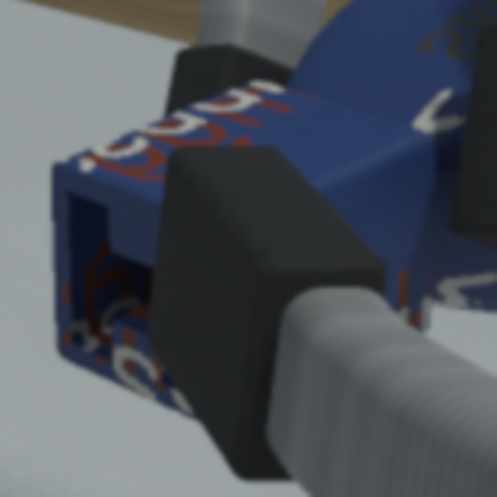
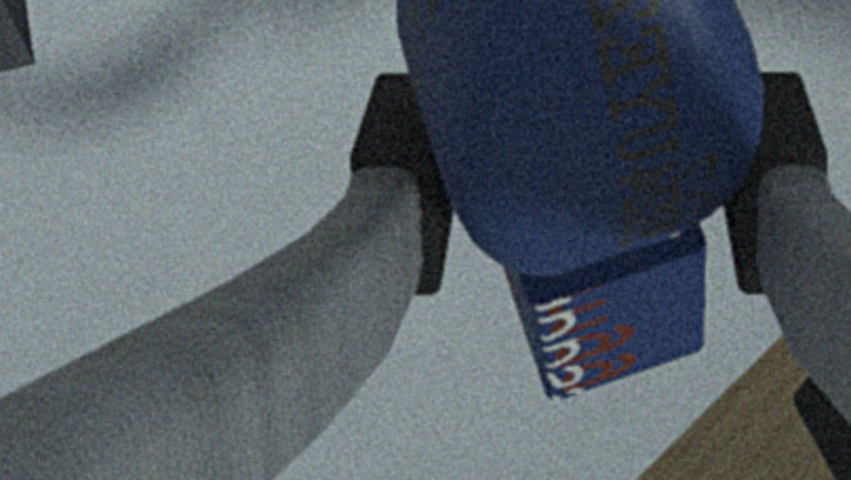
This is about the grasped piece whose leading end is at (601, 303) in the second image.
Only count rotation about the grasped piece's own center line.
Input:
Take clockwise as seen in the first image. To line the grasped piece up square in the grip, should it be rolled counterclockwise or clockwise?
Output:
Counterclockwise
